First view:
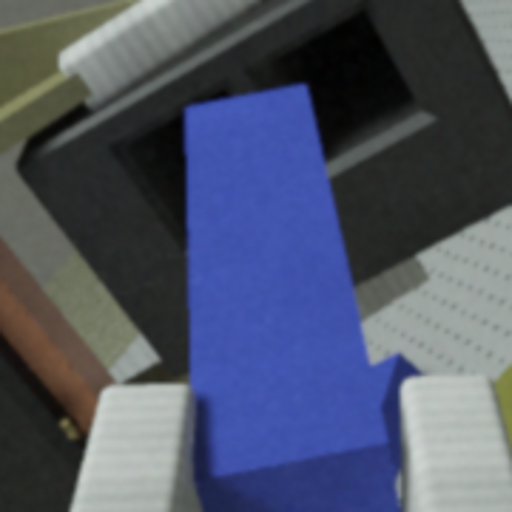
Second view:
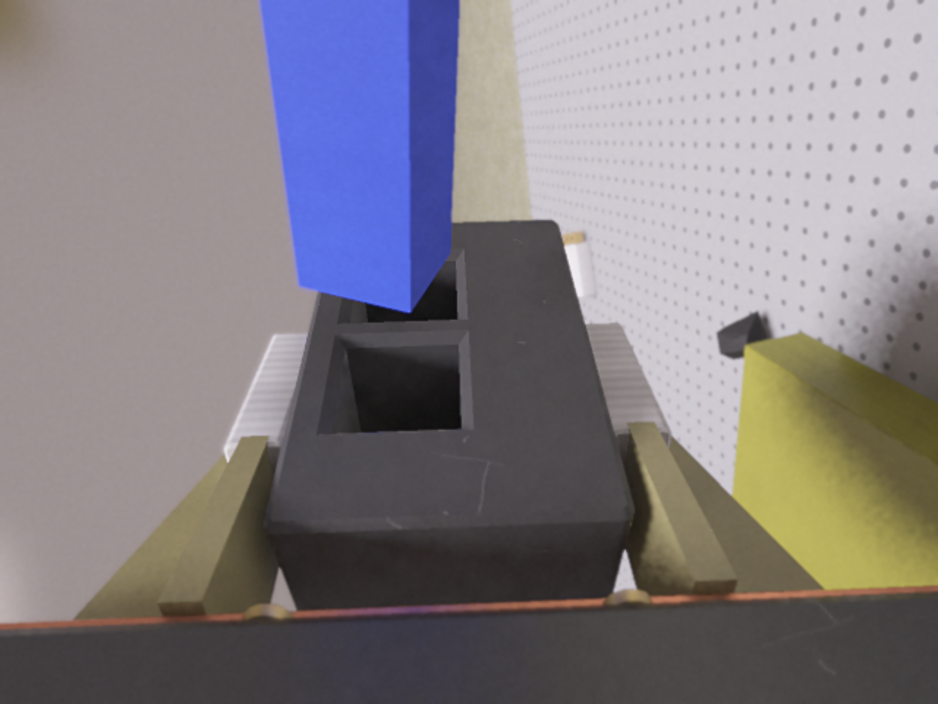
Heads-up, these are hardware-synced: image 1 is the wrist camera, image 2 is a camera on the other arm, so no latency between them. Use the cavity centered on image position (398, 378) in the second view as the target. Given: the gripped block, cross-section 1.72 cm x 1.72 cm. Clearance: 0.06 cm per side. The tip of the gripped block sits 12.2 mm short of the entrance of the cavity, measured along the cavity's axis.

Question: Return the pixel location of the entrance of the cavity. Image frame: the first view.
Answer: (205, 170)
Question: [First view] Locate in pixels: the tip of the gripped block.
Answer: (258, 151)
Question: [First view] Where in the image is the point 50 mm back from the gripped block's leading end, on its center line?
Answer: (281, 330)
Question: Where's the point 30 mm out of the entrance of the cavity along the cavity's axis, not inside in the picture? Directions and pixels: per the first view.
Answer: (196, 253)
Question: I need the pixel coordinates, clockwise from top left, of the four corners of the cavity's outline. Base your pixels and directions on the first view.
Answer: (122, 150), (224, 92), (286, 189), (188, 243)
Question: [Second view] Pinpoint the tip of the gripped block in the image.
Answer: (378, 269)
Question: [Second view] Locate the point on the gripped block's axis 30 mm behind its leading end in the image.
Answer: (369, 59)
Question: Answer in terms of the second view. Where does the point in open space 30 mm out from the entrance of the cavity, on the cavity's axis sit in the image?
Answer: (377, 197)
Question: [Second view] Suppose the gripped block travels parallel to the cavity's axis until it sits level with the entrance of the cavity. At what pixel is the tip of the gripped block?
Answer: (386, 331)
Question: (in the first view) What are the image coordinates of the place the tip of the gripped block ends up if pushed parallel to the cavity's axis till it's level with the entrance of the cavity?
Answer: (258, 122)
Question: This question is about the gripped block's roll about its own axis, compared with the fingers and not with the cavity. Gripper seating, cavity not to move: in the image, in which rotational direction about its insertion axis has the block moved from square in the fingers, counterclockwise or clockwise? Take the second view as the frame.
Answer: Counterclockwise
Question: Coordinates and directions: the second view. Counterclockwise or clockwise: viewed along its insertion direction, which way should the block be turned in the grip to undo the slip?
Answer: It should be turned clockwise in the grip.
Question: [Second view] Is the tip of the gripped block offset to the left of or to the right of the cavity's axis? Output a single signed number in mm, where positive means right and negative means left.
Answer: -1.0
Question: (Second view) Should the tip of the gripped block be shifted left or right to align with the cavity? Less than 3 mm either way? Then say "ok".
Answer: ok
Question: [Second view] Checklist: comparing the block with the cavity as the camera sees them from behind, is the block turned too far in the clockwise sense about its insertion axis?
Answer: Yes
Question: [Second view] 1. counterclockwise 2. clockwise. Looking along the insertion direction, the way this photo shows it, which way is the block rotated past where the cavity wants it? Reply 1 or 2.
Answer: 2
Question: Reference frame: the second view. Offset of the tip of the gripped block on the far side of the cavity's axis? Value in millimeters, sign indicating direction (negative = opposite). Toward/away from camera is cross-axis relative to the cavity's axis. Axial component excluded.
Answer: +11.5
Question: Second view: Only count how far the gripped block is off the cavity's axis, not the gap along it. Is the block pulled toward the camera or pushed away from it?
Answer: pushed
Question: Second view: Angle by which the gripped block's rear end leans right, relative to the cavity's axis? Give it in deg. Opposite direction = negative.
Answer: +4
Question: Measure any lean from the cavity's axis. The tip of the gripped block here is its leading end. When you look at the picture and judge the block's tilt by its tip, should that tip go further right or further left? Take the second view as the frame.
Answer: The tip should go further right.
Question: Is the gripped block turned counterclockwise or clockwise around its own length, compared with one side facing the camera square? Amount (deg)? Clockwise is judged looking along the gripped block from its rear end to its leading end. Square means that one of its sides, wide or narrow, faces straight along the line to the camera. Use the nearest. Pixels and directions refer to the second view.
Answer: clockwise, 25 degrees
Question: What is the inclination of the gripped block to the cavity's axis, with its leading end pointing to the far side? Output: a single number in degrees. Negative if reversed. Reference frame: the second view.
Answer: -1
